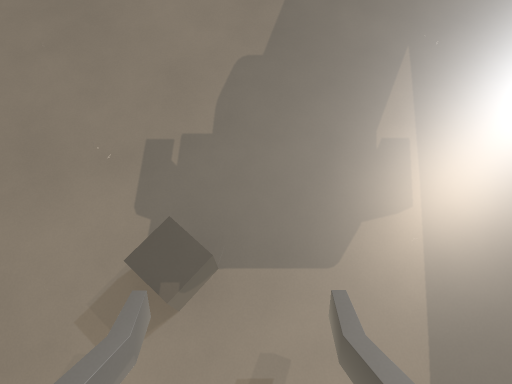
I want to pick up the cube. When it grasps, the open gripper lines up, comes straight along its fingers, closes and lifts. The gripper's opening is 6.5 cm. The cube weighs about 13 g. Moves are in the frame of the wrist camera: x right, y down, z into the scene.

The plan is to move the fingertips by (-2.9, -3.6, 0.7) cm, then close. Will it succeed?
No

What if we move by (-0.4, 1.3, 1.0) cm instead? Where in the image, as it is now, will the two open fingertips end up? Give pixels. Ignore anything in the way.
(145, 329) and (314, 329)

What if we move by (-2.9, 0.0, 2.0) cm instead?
(91, 290) and (251, 290)

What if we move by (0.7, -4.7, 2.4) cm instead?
(180, 176) and (335, 175)
